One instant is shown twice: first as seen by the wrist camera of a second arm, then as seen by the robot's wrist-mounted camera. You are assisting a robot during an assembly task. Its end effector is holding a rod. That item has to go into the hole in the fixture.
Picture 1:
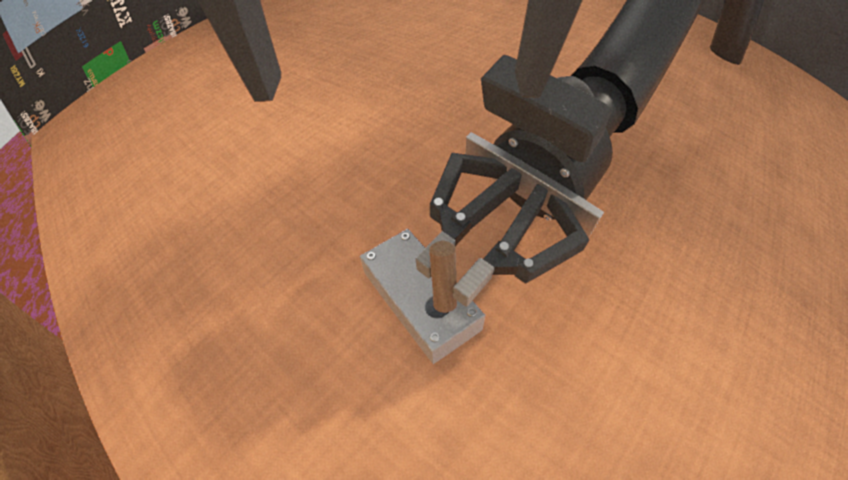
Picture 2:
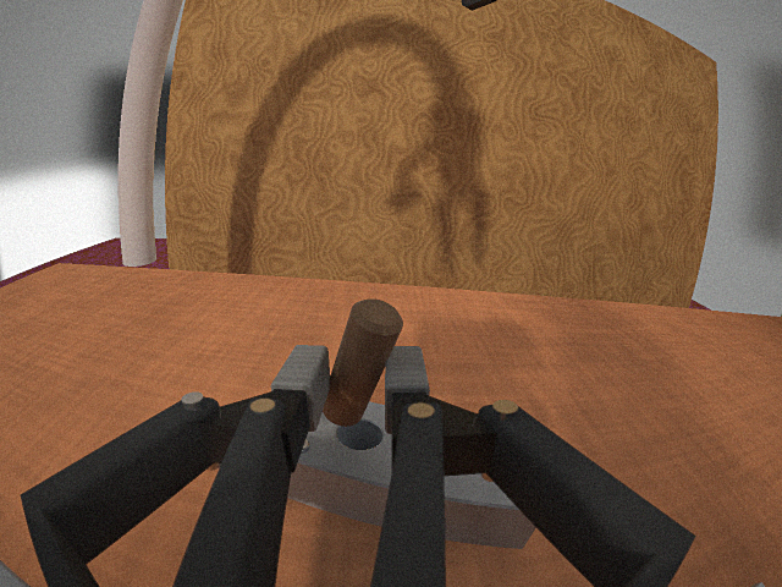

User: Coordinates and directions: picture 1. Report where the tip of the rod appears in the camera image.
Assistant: (445, 306)

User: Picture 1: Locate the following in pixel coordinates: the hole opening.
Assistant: (437, 306)

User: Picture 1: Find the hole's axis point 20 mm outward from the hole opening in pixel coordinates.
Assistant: (437, 288)

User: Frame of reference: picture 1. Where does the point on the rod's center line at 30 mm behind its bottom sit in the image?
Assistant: (443, 260)

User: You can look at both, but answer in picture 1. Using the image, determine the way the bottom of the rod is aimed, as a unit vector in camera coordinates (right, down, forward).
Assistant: [0.07, 0.83, 0.55]

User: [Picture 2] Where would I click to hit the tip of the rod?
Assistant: (341, 411)

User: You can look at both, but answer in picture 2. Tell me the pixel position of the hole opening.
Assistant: (360, 433)

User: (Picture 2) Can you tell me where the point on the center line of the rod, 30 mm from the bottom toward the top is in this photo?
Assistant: (369, 338)

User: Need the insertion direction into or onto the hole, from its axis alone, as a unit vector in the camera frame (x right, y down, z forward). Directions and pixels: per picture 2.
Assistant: [-0.08, 0.94, 0.32]

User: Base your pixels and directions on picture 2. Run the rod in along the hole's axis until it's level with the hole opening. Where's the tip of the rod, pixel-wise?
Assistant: (341, 431)

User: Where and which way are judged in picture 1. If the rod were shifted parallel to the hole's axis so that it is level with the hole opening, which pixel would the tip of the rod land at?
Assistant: (445, 312)

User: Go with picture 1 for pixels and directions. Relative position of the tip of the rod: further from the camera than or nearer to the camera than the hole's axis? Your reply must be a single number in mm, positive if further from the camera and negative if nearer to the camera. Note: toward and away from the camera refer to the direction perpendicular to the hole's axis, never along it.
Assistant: -3.9

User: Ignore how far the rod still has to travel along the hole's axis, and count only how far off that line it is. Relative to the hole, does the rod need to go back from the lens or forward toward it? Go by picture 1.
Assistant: Back from the lens, 3.9 mm.

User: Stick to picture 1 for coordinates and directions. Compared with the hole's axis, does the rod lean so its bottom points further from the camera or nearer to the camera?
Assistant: nearer
